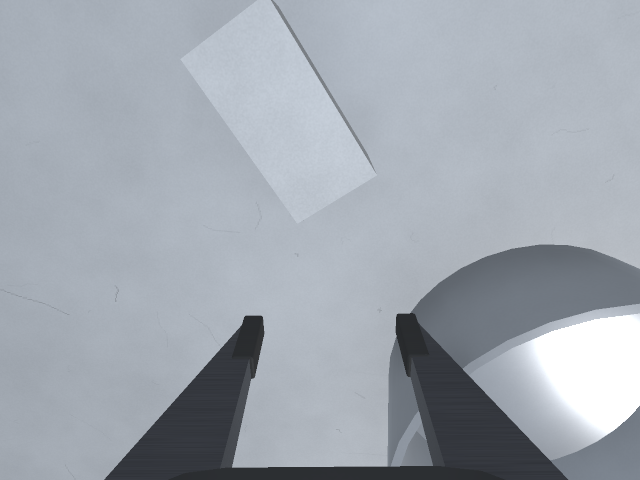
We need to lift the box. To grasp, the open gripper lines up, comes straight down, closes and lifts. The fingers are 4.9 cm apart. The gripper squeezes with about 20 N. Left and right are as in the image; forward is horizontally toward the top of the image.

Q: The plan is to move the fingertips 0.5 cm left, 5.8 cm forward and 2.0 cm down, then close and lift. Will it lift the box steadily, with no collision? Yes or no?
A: Yes
